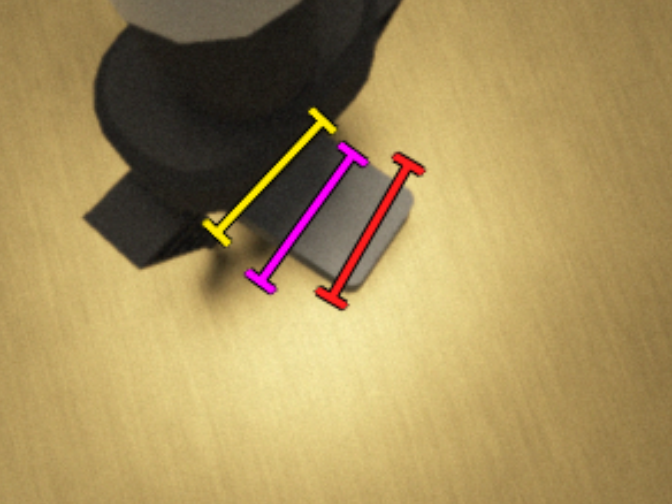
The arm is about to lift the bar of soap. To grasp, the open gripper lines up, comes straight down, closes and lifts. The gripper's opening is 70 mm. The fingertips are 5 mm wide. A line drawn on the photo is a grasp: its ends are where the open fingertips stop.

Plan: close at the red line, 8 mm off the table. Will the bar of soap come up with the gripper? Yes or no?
Yes
